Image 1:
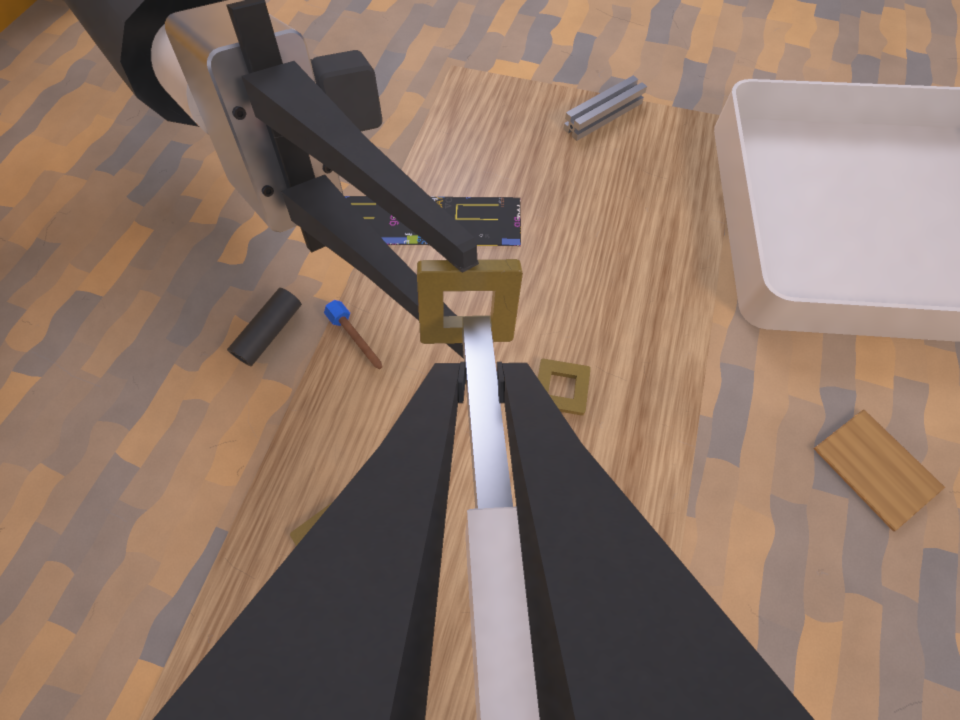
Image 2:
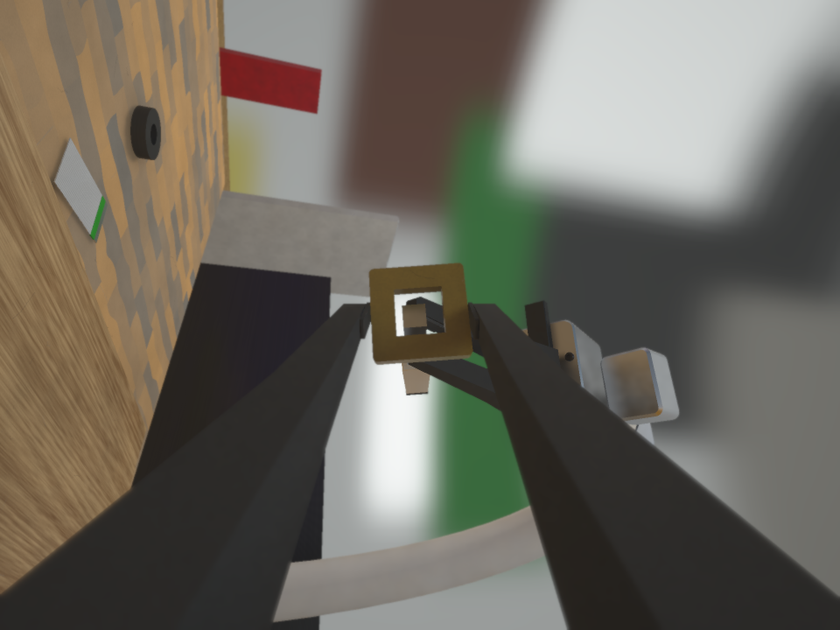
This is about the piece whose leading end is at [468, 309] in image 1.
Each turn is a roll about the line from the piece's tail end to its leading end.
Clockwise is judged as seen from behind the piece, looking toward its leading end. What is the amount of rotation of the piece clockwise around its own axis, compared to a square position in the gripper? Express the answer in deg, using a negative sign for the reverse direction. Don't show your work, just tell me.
-4
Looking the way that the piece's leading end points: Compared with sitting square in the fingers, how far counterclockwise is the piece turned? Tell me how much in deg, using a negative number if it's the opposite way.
+4
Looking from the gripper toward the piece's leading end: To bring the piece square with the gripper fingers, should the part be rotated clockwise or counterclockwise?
Clockwise
